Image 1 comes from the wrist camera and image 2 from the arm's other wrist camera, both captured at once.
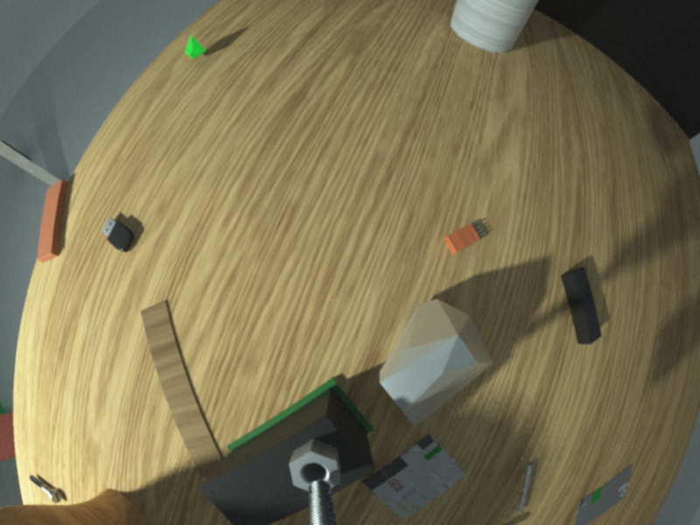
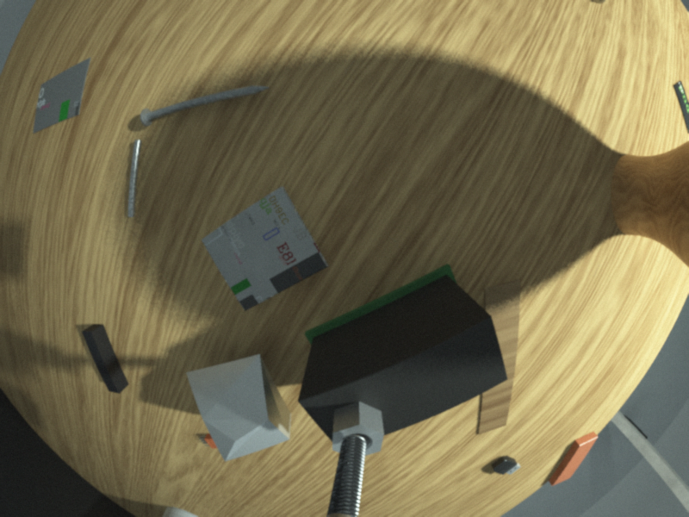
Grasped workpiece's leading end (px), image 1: [319, 487]
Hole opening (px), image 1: [314, 473]
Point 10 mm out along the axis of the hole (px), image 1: [311, 488]
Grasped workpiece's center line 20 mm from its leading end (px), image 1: [322, 521]
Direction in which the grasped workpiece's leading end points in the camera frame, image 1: [-0.13, 0.20, 0.97]
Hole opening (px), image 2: [357, 442]
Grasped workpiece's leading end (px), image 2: [354, 441]
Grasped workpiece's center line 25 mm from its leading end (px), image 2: [343, 506]
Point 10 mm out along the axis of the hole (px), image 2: [357, 465]
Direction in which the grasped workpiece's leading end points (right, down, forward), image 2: [0.13, -0.21, 0.97]
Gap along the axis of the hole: 3.2 mm
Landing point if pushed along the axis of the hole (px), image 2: [354, 434]
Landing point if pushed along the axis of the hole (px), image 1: [320, 483]

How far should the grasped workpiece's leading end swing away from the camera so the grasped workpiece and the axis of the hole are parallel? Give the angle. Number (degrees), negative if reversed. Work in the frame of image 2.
-1

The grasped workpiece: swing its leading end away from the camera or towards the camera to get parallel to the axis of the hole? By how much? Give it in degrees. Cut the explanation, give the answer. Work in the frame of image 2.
Towards, 1°

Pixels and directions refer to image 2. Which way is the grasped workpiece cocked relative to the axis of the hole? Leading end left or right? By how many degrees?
Right, 6°

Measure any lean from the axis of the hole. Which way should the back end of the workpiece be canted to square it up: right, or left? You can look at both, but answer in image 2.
It should be canted right.

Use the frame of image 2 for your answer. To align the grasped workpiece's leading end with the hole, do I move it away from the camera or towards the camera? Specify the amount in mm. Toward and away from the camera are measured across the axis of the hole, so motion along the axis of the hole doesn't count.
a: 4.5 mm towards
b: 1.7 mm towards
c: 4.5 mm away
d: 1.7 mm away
c

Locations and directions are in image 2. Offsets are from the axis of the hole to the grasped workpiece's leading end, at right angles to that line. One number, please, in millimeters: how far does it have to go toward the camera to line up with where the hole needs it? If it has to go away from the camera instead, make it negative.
-4.5 mm

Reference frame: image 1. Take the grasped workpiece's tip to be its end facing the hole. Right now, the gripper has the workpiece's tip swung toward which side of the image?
Left

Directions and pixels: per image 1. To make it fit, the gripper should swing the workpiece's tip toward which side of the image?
Right
